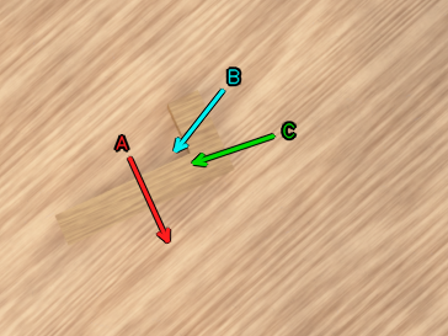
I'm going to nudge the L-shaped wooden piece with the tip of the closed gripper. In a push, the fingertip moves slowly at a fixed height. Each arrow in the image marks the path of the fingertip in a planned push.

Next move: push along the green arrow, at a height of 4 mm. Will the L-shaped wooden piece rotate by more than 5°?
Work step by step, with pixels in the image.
The push goes from (272, 136) to (194, 162).
In the image, it goes mostly left.
The center of mass is at (156, 176).
The push's line passes through the center of mass.
Pushing left, through the center of mass, slides it with almost no turn.
Answer: No.
